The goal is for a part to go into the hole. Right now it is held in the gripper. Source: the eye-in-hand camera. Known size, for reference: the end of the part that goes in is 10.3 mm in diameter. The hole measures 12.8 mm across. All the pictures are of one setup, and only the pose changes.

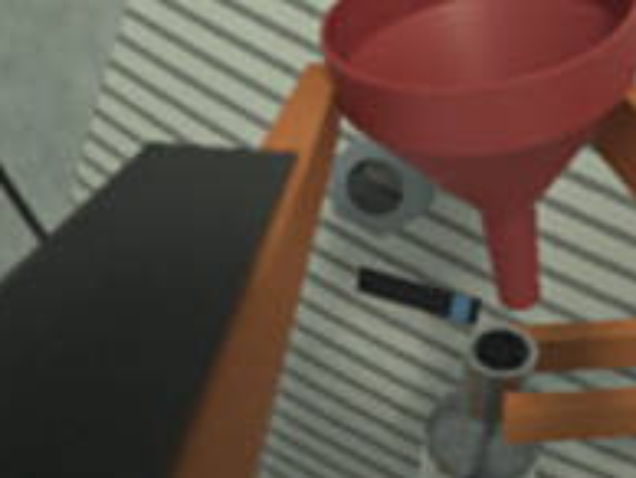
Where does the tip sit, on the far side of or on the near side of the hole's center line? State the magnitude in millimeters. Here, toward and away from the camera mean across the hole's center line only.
6 mm to the near side

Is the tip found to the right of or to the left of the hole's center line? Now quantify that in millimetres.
1 mm right
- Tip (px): x=519, y=296

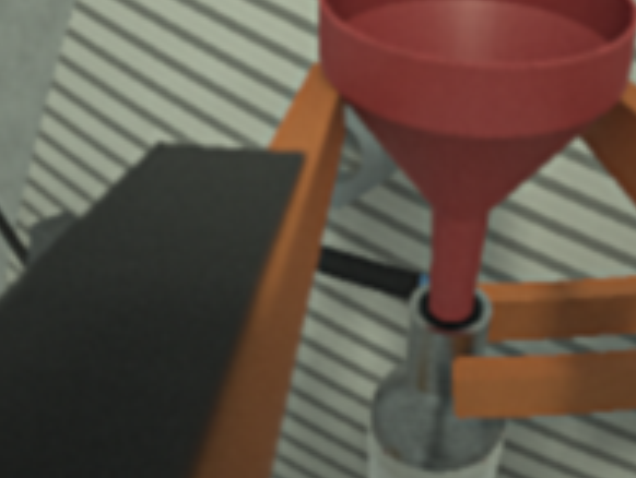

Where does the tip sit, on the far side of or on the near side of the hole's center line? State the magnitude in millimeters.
0 mm

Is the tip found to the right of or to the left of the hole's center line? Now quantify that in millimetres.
0 mm
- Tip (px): x=450, y=306

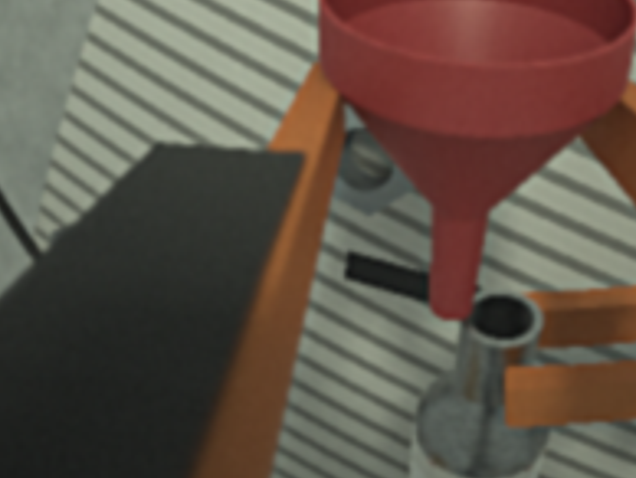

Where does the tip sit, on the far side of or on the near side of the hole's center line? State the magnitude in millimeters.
0 mm

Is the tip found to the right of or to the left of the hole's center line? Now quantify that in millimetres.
10 mm left
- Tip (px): x=450, y=306

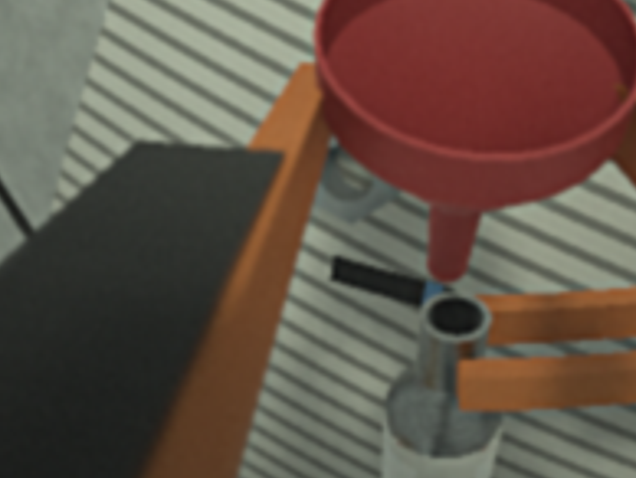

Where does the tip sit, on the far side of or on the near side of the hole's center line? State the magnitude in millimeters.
4 mm to the near side

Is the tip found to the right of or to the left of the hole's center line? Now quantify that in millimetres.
3 mm left
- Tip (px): x=446, y=266

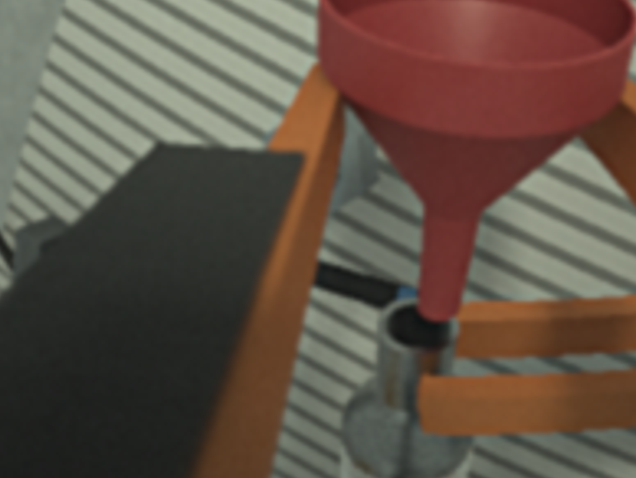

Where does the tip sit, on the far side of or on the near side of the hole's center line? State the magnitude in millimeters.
1 mm to the far side

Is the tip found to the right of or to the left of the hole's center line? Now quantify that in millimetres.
4 mm right
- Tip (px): x=438, y=306

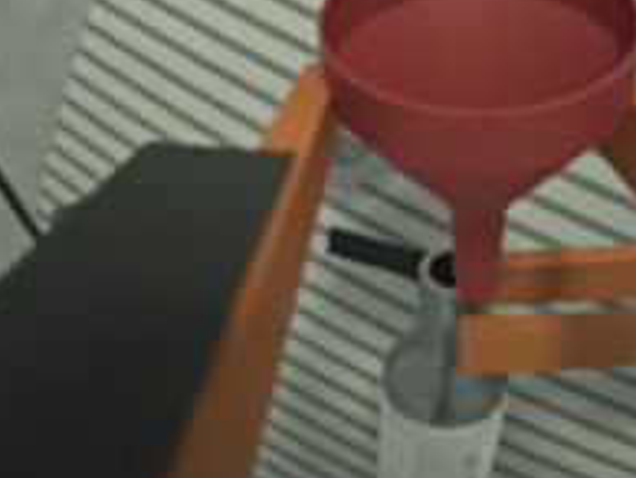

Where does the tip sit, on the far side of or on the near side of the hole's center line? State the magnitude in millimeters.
8 mm to the near side

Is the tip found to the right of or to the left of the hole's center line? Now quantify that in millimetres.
4 mm right
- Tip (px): x=476, y=286
